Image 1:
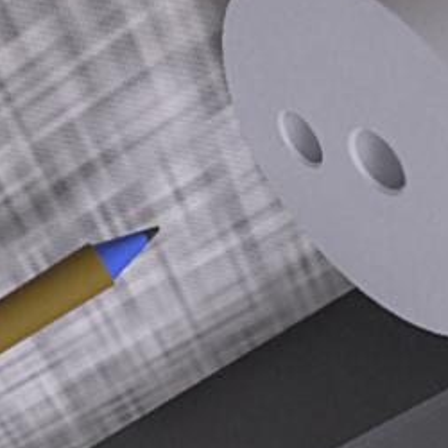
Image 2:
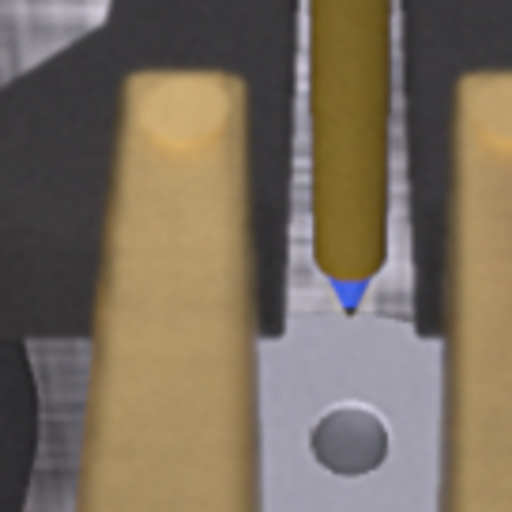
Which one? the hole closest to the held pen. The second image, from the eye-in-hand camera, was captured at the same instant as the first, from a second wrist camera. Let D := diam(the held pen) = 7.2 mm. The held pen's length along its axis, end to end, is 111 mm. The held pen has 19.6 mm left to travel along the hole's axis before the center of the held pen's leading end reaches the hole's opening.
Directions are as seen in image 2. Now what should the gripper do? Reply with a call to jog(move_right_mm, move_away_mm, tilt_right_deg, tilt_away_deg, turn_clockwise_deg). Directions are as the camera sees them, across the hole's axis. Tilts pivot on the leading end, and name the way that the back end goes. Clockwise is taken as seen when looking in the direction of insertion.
jog(0.0, 0.2, 0, 0, 0)
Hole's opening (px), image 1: (299, 139)
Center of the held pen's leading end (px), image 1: (158, 227)
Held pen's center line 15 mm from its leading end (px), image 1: (61, 288)
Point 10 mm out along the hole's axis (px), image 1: (225, 185)
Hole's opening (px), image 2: (350, 437)
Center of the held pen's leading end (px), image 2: (350, 314)
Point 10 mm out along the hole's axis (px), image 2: (350, 375)
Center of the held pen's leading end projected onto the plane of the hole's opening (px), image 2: (350, 439)
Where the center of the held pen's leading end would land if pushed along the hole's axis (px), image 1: (300, 139)

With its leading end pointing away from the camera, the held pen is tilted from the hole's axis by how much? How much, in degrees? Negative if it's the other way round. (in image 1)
0
